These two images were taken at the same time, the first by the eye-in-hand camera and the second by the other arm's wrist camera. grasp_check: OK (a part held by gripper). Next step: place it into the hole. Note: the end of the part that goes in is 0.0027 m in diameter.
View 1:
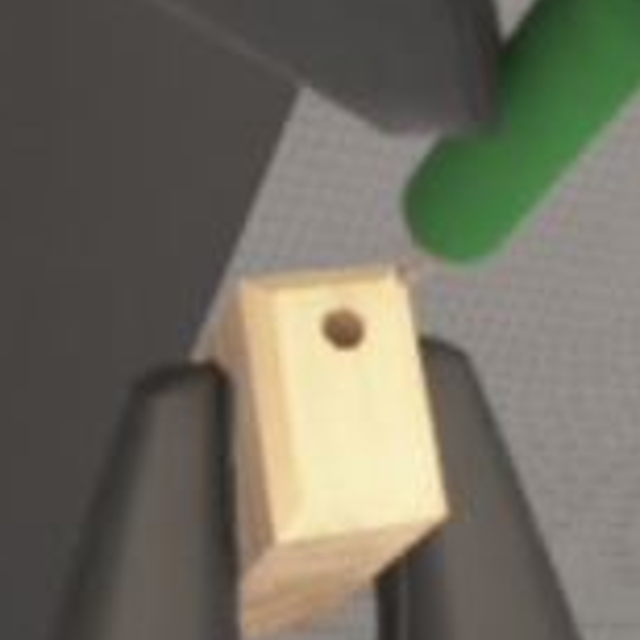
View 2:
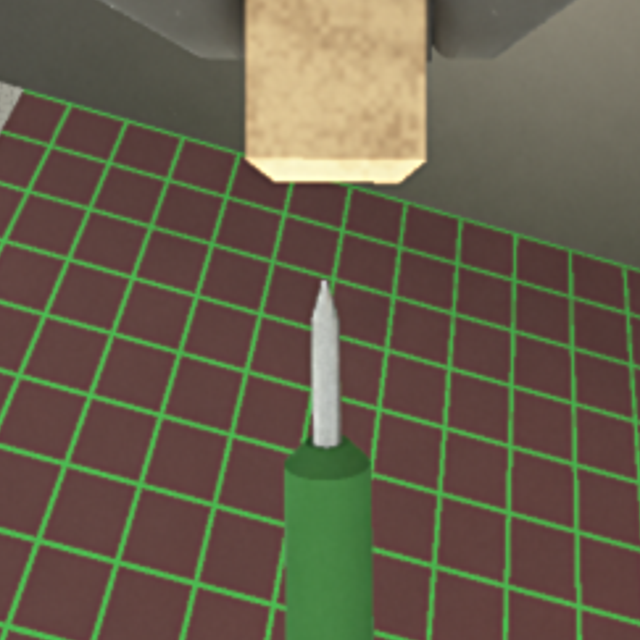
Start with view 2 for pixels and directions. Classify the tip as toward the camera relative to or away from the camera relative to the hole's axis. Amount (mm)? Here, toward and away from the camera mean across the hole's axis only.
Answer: Toward, 0.3 mm

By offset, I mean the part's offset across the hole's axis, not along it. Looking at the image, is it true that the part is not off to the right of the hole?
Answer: Yes

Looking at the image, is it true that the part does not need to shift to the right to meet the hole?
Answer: No
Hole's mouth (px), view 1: [344, 327]
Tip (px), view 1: [397, 284]
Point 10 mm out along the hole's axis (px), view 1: [373, 288]
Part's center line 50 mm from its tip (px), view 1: [614, 9]
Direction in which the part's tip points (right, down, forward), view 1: [-0.33, 0.46, 0.82]
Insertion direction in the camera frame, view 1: [-0.34, 0.48, 0.81]
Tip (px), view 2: [324, 279]
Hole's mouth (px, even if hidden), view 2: [340, 155]
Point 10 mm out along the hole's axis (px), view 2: [340, 260]
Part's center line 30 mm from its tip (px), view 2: [329, 599]
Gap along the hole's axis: 11.8 mm
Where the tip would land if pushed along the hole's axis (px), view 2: [325, 156]
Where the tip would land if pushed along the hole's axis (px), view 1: [361, 330]
